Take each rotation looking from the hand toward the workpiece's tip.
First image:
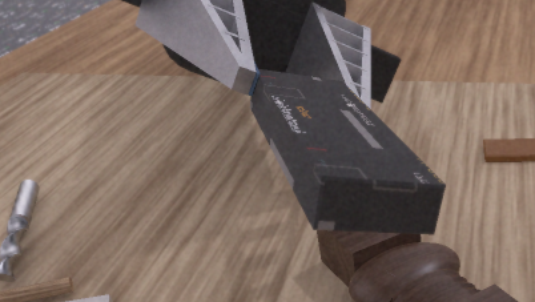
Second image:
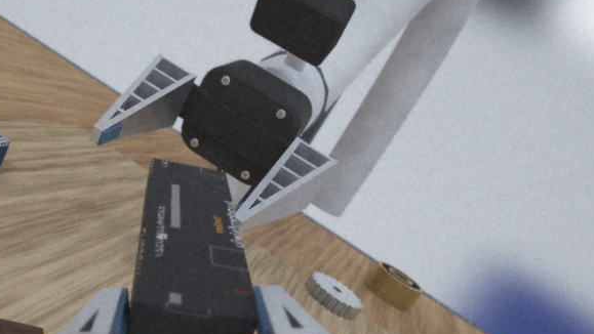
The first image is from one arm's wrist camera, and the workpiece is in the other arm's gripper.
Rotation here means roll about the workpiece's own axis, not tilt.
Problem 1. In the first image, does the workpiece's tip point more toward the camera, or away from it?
toward
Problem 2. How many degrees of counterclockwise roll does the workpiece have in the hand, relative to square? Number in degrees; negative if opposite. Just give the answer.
-12.9
